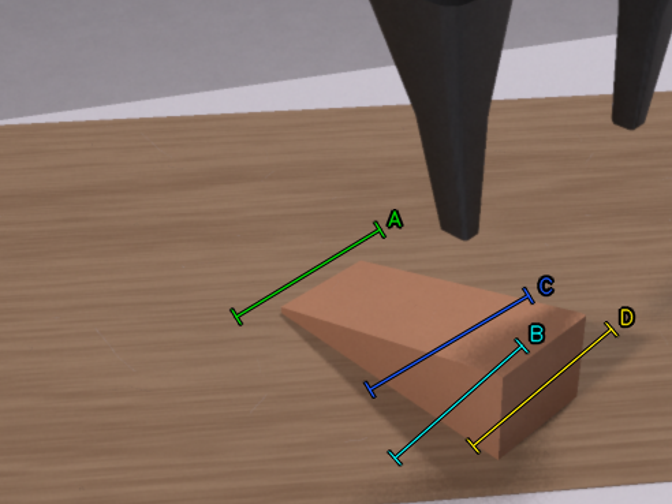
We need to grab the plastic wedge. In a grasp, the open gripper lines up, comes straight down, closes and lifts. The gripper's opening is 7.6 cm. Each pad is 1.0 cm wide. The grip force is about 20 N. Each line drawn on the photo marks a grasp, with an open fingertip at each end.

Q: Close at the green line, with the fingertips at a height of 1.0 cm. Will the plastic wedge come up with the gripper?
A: No
